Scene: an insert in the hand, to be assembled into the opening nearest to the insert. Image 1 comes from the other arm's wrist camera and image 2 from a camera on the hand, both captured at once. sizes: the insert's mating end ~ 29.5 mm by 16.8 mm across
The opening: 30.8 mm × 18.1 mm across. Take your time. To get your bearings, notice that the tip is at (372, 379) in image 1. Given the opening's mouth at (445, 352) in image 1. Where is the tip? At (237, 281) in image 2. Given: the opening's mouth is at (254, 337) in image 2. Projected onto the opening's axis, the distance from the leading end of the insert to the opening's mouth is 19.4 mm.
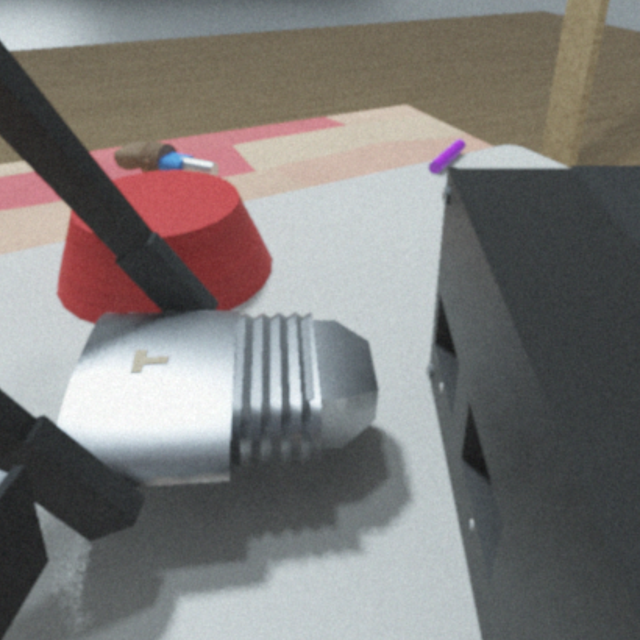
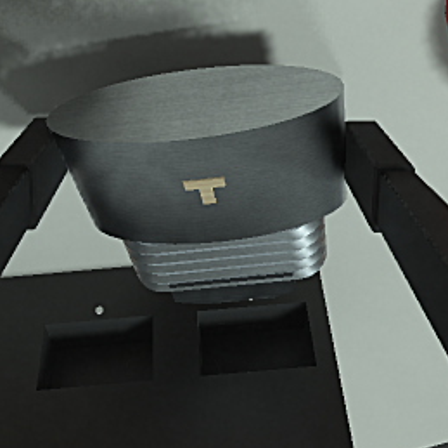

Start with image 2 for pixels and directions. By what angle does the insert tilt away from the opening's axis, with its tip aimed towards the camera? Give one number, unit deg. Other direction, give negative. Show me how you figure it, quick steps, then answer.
Tip at (237, 281)
50 mm back along its center line: (208, 167)
If it were straight, that would be at (228, 156)
The difference has a component of 8.9 px towards the camera
At about 3.68 px/mm, that's 8.9 / 3.68 = 2.4 mm
Its back end leans asin(2.4 / 50) = 3° that way, so its tip points away from the camera
Answer: -3
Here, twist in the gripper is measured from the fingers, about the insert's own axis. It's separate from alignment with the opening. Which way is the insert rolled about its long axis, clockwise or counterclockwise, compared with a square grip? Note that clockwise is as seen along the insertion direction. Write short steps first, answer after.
Across its tip, its midline runs from (202, 285) to (272, 278)
Square in the fingers, that would run from (202, 284) to (272, 279)
So it's rolled about 2° counterclockwise
Answer: counterclockwise
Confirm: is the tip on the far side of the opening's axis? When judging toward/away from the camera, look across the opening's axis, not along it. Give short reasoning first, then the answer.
Image 2: tip at (237, 281), opening at (254, 337)
Image 1: tip at (372, 379), opening at (445, 352)
Let g be the gap along the axis, d the offset away from image 2's camera, and s the offset to the right in image 2
s ≈ -3.6 mm
In image 2 it looks 13.5 mm out along the axis: 0.45 g + 0.89 d + 0.02 s = 13.5
In image 1 it looks 19.2 mm out along the axis: 0.98 g + 0.11 d + 0.13 s = 19.2
Solving: g = 19.5 mm, d = 5.4 mm
Answer: yes
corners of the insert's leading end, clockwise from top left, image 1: (369, 340), (379, 389), (375, 419), (366, 370)
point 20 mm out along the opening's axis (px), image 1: (369, 353)
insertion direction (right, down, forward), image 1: [1.00, -0.01, 0.06]
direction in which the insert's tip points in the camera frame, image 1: [0.99, -0.01, 0.16]
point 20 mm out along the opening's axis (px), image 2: (252, 299)
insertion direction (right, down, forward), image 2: [0.07, 0.75, 0.65]
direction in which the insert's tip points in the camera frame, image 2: [0.15, 0.71, 0.68]
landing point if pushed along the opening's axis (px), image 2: (240, 319)
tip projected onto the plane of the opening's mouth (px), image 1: (445, 377)
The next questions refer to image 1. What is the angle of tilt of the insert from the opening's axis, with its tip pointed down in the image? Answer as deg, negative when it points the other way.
-1
